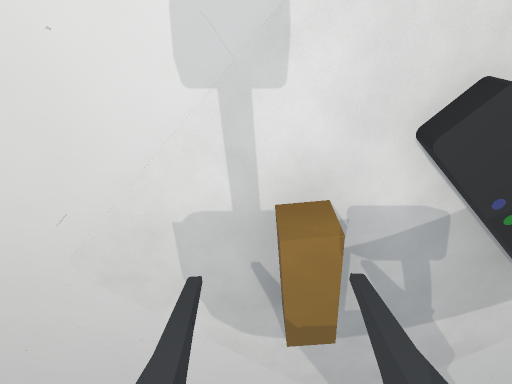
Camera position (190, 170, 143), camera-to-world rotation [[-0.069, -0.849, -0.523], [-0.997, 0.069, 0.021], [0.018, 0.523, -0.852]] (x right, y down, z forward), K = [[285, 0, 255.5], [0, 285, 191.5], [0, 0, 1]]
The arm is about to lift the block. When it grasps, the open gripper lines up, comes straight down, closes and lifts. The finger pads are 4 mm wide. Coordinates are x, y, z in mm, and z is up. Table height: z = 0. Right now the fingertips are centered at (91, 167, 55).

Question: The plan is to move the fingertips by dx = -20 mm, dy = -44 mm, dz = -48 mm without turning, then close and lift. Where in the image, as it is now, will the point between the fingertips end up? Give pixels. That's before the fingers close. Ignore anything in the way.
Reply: (341, 235)

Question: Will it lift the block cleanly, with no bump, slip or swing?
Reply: No.

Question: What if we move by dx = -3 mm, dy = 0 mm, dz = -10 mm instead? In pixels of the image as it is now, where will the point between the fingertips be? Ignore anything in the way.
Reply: (274, 265)

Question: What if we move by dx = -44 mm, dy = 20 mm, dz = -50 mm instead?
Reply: (242, 266)
